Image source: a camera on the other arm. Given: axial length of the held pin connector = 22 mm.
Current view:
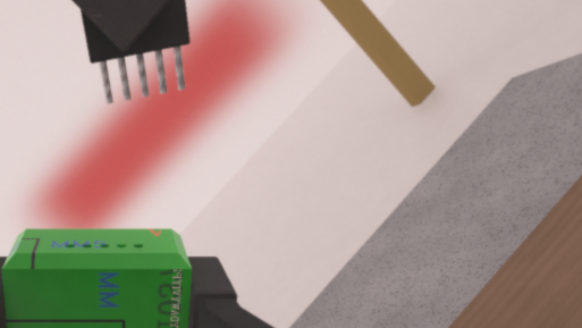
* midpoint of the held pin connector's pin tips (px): [145, 96]
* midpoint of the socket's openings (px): [104, 245]
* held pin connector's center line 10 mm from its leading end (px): [137, 40]
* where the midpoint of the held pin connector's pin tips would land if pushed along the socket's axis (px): [142, 236]
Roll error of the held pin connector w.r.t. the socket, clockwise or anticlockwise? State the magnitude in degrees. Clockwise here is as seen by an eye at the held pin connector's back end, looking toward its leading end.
0 deg
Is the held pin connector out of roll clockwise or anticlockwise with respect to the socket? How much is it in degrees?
0 deg
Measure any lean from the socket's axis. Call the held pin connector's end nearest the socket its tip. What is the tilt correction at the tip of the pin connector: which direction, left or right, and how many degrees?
Left, 10°
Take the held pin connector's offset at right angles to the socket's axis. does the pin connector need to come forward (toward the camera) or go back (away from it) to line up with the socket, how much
forward, 5.7 mm
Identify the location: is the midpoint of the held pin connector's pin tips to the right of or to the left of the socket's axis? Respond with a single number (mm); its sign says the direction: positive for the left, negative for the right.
-8.0
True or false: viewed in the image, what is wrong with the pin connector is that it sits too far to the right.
True
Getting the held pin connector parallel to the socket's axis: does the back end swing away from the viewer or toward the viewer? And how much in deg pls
toward, 1 deg
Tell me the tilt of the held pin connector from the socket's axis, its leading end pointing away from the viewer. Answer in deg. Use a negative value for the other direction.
-1
